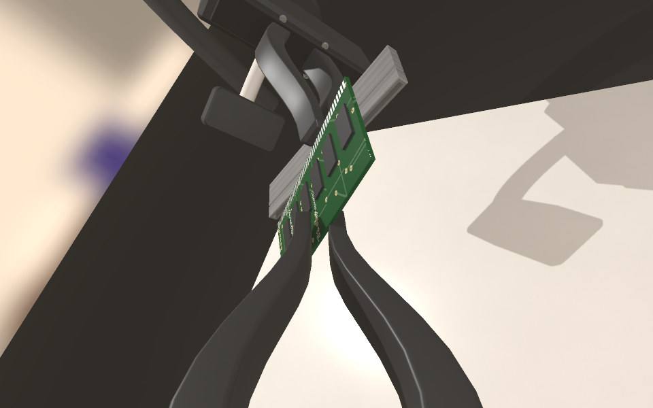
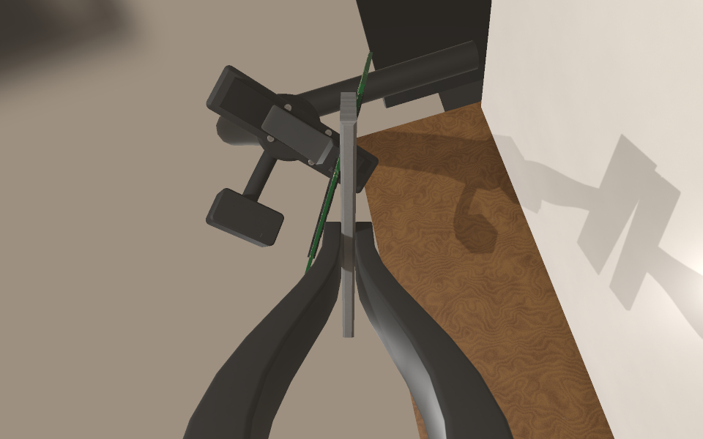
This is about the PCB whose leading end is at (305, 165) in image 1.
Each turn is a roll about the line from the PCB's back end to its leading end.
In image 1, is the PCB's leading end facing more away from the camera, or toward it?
Away
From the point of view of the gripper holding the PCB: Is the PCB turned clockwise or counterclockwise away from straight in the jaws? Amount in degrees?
Clockwise, 21 degrees
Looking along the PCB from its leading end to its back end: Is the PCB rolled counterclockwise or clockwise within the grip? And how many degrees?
Counterclockwise, 21 degrees
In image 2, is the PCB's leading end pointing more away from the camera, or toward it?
Toward
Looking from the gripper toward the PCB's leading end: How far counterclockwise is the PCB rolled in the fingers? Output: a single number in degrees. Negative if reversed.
-21
